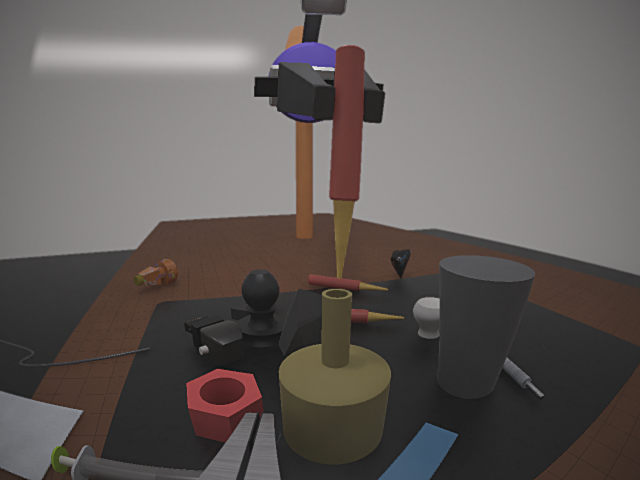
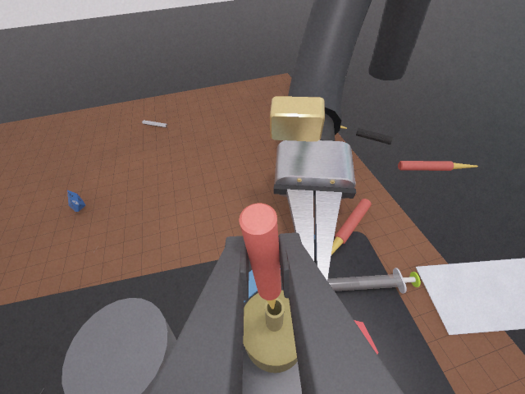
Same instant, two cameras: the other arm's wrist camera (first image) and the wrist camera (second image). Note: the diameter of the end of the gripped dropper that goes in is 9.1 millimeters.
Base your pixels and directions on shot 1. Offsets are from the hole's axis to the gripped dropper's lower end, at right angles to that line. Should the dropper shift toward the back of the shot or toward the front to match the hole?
Toward the front

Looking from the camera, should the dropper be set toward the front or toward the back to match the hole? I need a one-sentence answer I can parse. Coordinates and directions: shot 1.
It should be set toward the front.

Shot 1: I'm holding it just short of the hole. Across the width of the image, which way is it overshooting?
To the right.

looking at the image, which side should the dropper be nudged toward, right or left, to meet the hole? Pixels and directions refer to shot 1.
left

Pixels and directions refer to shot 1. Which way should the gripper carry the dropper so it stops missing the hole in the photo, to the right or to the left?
It should carry it to the left.

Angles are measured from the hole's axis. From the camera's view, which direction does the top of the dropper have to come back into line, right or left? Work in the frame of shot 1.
Left
